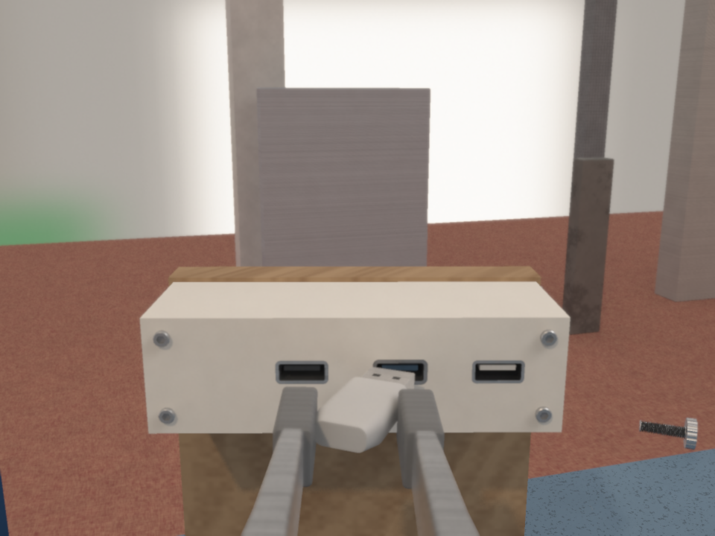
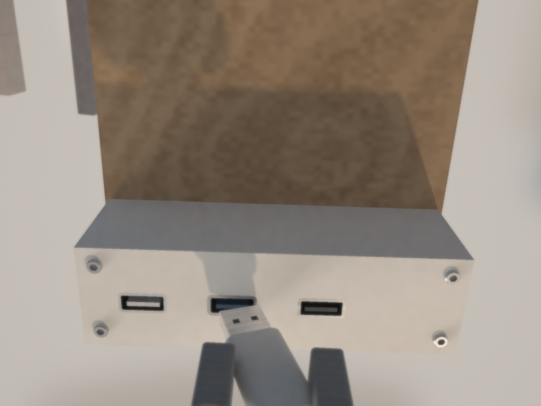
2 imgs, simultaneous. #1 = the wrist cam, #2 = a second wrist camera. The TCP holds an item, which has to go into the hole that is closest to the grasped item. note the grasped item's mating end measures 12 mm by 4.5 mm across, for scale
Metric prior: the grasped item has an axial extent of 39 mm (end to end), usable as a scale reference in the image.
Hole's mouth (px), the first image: (400, 372)
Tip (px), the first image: (392, 377)
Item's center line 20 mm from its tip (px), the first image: (368, 405)
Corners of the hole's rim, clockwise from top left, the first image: (376, 363), (424, 362), (423, 381), (376, 381)
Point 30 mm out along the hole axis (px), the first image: (408, 423)
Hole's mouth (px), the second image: (232, 305)
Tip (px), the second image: (239, 313)
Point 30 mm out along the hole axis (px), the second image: (223, 376)
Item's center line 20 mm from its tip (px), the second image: (261, 361)
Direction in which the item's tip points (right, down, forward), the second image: [-0.34, -0.42, 0.84]
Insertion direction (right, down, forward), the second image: [0.00, -0.38, 0.92]
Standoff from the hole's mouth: 3.9 mm
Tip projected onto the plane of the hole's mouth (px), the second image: (239, 306)
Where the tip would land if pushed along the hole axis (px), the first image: (391, 372)

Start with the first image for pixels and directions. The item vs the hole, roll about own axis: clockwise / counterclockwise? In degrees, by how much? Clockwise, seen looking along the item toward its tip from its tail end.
1° clockwise

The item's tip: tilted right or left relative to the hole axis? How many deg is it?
19° right

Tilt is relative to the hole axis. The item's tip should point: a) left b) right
a

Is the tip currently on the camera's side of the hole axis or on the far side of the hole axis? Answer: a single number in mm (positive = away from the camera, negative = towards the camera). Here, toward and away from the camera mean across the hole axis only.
-0.4

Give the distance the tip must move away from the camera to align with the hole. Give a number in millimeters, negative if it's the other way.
0.4

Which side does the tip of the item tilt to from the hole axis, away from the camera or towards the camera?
Away

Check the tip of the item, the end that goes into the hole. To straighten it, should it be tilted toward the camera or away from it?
Toward the camera
